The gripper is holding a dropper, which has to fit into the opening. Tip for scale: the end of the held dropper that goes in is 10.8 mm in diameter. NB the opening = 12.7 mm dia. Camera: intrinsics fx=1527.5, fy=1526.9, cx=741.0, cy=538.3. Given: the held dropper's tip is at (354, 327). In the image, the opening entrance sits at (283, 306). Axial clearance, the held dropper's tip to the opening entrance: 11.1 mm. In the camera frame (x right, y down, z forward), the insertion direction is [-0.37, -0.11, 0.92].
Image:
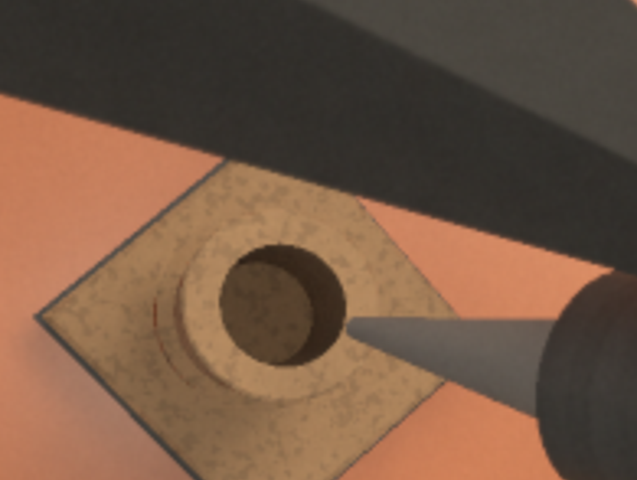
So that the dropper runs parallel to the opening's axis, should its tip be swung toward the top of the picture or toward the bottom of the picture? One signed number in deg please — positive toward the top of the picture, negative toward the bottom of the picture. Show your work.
Tip at (354, 327)
30 mm back along its center line: (574, 375)
If it were straight, that would be at (403, 321)
The difference has a component of 53.4 px toward the bottom of the picture
At about 12.01 px/mm, that's 53.4 / 12.01 = 4.4 mm
Its back end leans asin(4.4 / 30) = 8° that way, so its tip points toward the top of the picture
Answer: -8

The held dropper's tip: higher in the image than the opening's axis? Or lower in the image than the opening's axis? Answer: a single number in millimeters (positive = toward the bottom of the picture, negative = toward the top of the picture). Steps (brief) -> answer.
Tip at (354, 327), opening at (283, 306)
Gap along the axis ≈ 11.1 mm
Pushed straight in, it lands at (340, 329)
Its miss has a component of 23.3 px toward the bottom of the picture
Scale that way ≈ 9.66 px/mm
Offset = 23.3 / 9.66 = 2.4 mm
Answer: +2.4
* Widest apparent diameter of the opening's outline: 129 px
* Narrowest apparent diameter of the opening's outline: 121 px
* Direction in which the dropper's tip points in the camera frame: [-0.79, -0.22, 0.58]
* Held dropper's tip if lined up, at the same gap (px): (293, 302)
